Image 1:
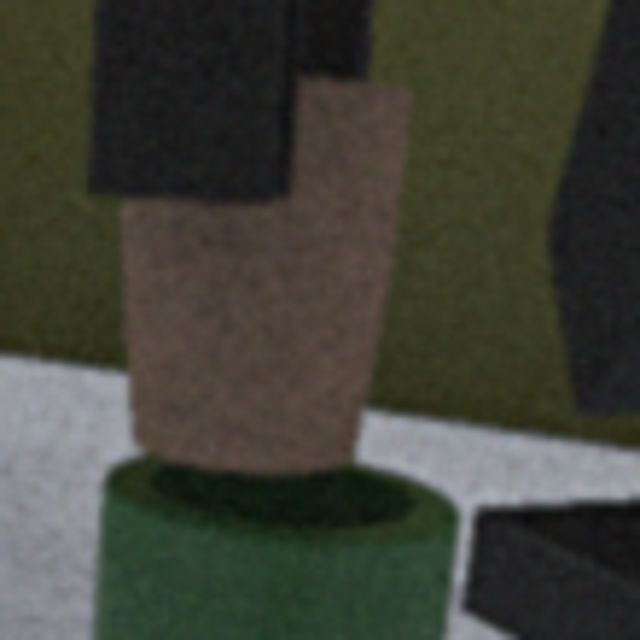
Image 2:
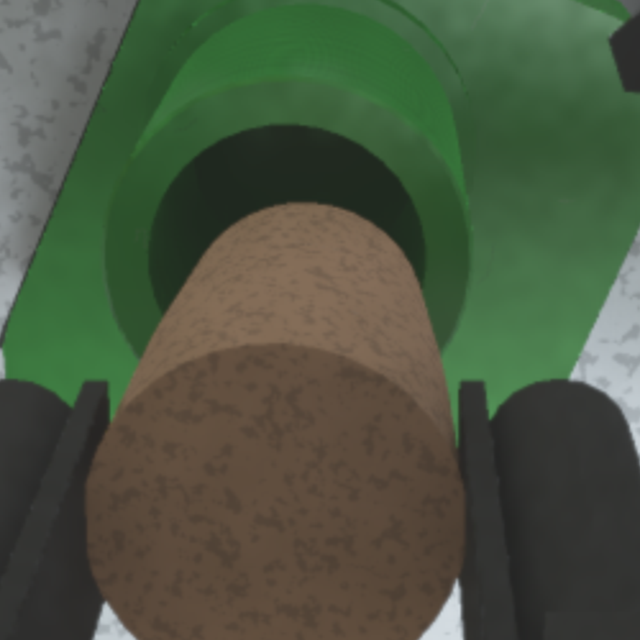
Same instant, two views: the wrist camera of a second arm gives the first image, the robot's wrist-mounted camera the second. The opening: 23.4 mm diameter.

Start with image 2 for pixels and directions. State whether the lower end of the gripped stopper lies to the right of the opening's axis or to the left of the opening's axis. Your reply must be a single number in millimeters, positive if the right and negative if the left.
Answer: 2.2
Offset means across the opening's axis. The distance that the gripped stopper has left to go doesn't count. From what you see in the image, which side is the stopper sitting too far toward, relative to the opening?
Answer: The right
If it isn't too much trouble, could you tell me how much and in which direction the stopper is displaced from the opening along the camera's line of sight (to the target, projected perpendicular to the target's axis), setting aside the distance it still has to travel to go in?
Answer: 3.2 mm away from the camera
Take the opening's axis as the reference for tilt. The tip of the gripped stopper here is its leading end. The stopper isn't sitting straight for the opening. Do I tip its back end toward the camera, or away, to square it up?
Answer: Toward
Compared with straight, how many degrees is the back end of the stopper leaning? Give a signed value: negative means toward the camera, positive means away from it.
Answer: +2°
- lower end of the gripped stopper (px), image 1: (243, 445)
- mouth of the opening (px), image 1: (283, 490)
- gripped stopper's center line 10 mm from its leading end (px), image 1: (252, 329)
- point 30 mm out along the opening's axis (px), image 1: (318, 141)
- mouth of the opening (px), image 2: (287, 259)
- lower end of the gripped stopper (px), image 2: (304, 316)
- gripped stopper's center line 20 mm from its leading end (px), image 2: (287, 436)
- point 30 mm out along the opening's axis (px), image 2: (257, 421)
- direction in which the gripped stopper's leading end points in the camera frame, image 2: [0.01, -0.17, 0.98]
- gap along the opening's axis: 3.8 mm
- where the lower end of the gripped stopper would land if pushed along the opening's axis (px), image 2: (307, 299)
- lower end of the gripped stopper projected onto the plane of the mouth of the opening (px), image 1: (239, 488)
